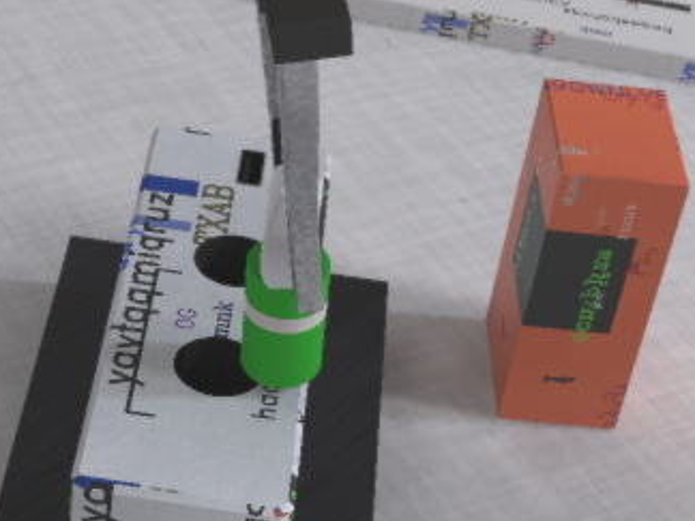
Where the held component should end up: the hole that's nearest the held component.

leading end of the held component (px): x=280, y=362
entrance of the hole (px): x=218, y=366
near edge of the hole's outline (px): x=213, y=396
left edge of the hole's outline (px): x=173, y=359
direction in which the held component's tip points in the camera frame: [-0.04, 0.76, 0.65]
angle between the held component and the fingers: 7°
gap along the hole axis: 0.24 cm
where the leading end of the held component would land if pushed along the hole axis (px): x=278, y=372
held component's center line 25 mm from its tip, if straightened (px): x=297, y=256
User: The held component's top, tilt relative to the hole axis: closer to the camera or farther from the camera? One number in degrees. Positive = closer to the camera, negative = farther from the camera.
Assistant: 1
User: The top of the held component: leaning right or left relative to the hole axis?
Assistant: left
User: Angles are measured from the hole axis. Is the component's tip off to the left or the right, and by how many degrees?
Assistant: The right, 3°
